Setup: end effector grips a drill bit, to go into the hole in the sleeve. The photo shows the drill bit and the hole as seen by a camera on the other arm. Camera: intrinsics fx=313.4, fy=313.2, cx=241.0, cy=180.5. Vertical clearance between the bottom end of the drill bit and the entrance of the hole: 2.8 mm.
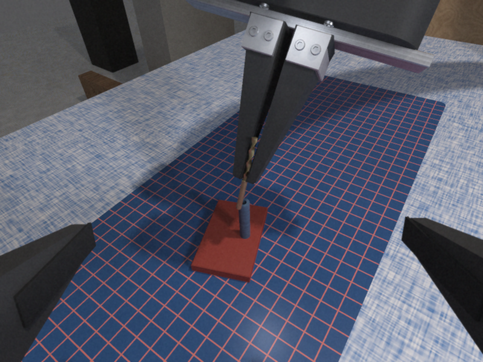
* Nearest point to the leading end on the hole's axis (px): [243, 199]
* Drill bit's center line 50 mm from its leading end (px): [253, 144]
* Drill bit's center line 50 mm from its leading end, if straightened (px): [234, 146]

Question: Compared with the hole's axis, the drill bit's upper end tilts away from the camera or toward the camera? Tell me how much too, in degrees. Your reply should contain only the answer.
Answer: Away, 3°

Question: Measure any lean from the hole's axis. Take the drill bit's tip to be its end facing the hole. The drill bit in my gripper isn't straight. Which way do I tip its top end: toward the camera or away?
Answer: Toward the camera.
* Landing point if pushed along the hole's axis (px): [238, 211]
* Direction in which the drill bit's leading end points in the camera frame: [-0.17, 0.77, 0.62]

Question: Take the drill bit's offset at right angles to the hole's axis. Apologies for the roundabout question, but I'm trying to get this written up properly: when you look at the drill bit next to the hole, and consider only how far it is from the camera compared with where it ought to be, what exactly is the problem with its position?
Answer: It's too close to the camera

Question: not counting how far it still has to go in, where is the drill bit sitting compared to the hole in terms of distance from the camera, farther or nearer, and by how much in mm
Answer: nearer, 7.7 mm
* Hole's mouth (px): [243, 202]
